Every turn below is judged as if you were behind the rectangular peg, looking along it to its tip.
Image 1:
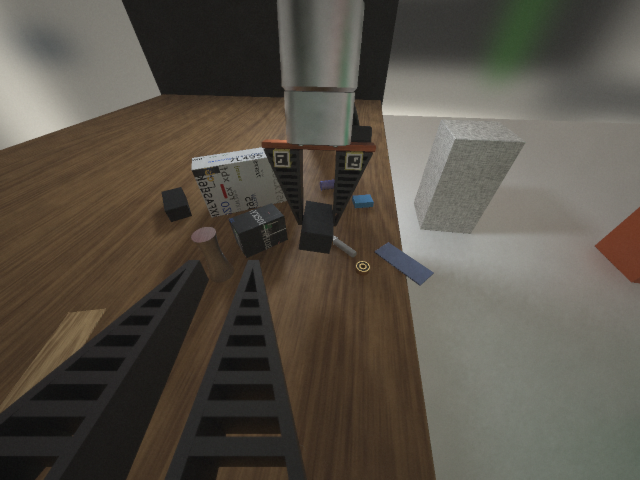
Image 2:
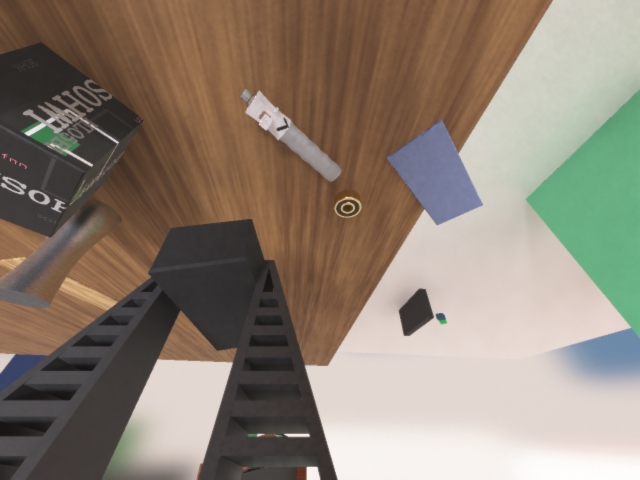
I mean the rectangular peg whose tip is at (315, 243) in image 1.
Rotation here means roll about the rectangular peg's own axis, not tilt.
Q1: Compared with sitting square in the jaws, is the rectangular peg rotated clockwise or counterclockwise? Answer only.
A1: counterclockwise
